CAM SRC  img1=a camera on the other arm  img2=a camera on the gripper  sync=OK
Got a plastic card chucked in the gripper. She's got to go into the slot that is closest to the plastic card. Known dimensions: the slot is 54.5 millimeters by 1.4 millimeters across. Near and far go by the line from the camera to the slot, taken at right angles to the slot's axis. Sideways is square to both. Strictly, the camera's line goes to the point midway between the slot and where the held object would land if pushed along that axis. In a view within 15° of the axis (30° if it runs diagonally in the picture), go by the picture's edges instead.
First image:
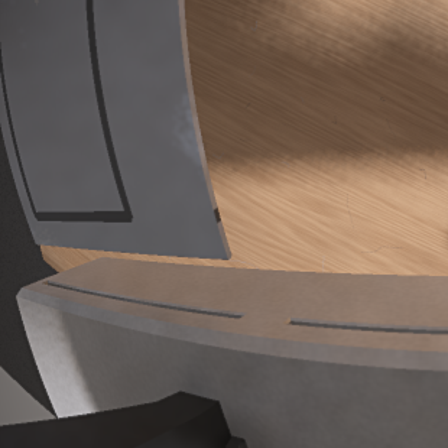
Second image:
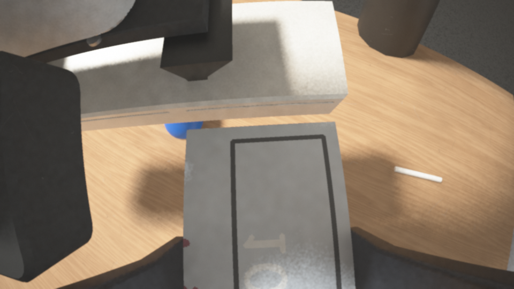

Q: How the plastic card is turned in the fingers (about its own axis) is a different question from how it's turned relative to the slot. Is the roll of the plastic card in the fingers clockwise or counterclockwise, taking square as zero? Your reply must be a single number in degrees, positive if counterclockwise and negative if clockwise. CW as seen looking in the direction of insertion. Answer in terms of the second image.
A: 0.0
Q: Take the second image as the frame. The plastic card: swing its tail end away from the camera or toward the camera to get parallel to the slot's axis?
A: away
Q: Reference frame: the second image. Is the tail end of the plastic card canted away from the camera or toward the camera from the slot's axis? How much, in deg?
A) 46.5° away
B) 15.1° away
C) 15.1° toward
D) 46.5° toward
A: C
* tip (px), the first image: (106, 250)
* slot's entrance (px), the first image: (116, 296)
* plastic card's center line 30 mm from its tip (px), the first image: (58, 50)
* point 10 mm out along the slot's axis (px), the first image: (103, 232)
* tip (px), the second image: (260, 125)
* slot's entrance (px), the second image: (260, 105)
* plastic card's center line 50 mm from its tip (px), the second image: (268, 271)
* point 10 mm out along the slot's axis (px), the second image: (261, 132)
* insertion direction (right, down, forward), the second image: [-0.05, -0.99, 0.13]
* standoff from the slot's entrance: 0.73 cm
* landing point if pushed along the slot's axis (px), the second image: (259, 105)
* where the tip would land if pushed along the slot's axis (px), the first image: (116, 296)
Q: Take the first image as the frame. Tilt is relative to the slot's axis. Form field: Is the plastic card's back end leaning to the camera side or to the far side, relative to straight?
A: The back end leans 8.7° to the camera side.
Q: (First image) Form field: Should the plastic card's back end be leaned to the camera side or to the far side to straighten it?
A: The back end should be leaned 8.7° to the far side.
